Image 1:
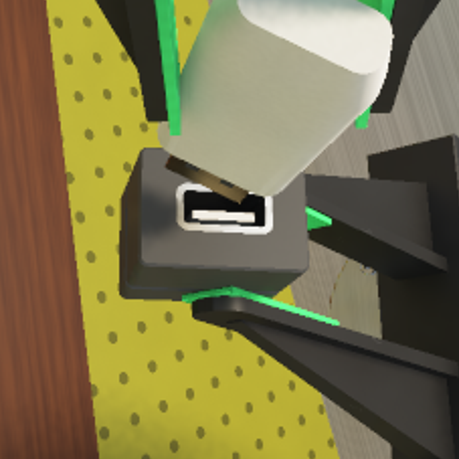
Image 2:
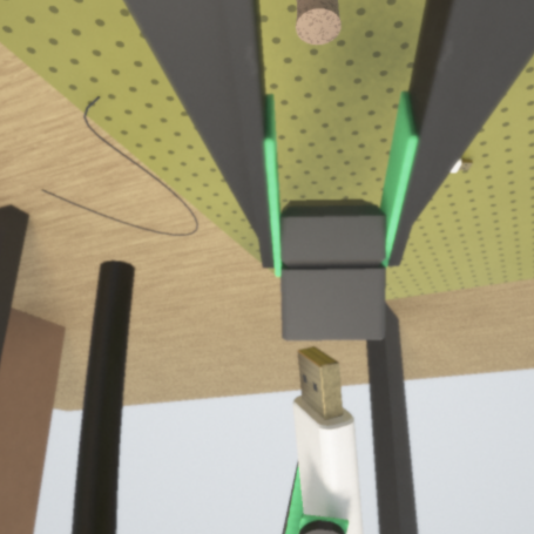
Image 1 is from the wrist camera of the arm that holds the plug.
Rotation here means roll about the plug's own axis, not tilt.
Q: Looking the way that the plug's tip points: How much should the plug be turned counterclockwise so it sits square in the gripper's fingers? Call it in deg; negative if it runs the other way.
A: 25
